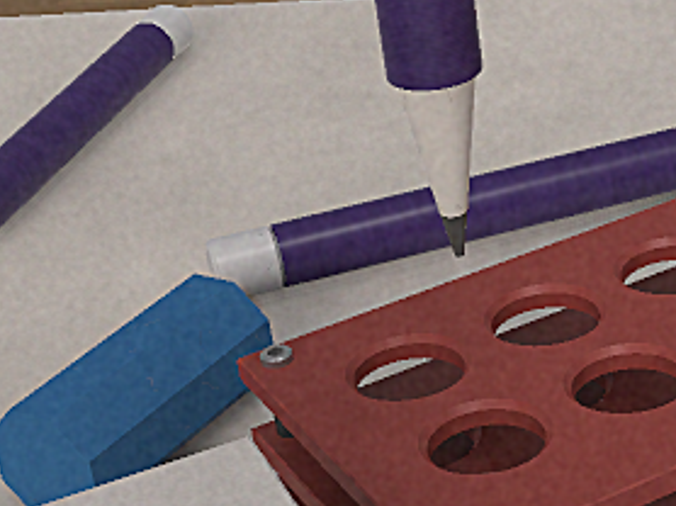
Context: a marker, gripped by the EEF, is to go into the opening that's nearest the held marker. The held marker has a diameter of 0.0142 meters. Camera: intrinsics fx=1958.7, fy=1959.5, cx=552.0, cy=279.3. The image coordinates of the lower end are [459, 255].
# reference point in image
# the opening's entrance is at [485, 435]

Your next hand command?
It's lined up and straight, so guide it straight in.
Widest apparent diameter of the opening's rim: 121 px
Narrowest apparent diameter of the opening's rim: 66 px
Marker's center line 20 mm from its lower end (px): [443, 136]
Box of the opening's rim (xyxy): [425, 402, 545, 470]
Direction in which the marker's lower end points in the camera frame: [0.10, 0.87, 0.48]
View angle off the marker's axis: 62.3 degrees
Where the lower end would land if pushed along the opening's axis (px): [484, 434]
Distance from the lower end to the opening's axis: 0.4 mm
